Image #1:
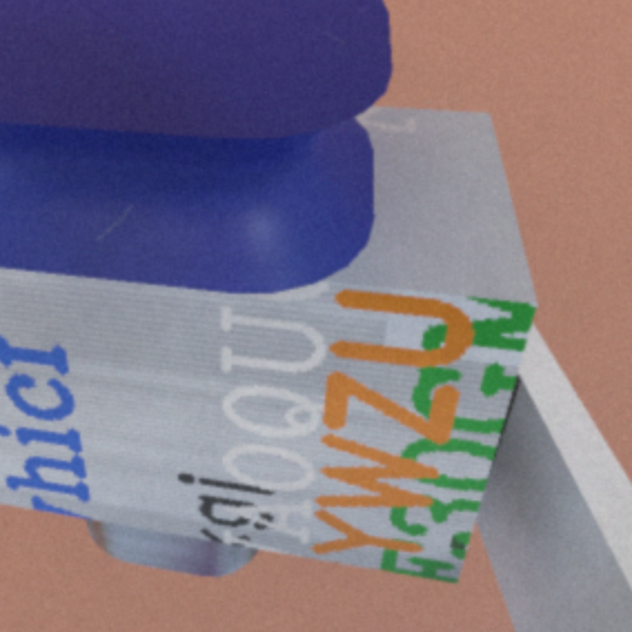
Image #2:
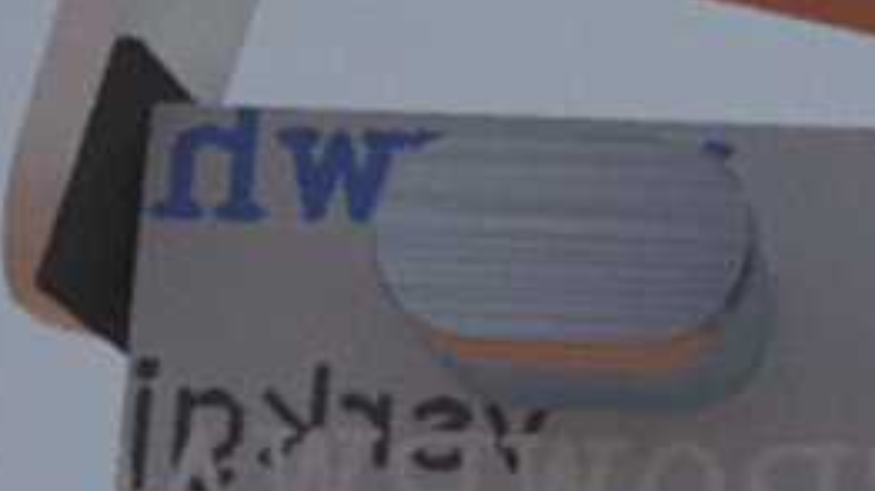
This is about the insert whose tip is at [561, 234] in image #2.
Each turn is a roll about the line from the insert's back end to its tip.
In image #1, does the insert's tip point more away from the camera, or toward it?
Away
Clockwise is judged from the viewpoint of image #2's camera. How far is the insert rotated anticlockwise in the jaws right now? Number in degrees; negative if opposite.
+12.7
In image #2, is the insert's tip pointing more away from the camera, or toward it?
Toward
